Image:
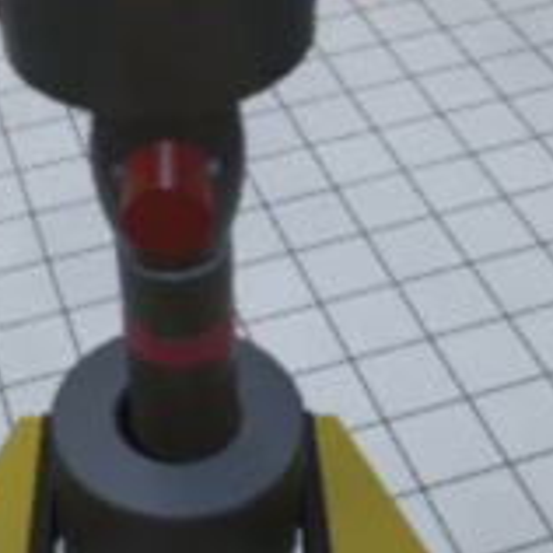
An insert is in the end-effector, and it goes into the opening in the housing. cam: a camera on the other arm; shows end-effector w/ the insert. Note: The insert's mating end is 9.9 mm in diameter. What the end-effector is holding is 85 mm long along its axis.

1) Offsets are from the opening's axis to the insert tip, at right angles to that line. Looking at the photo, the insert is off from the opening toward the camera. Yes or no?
Yes
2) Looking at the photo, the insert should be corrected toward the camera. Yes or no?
No
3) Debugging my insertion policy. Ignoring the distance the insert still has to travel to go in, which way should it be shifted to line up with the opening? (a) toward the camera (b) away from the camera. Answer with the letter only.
b
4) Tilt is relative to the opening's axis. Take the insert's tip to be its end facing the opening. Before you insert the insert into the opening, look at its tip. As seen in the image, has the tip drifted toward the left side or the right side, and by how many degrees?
The right side, 2 degrees
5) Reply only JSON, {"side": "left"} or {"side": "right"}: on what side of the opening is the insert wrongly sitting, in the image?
{"side": "right"}
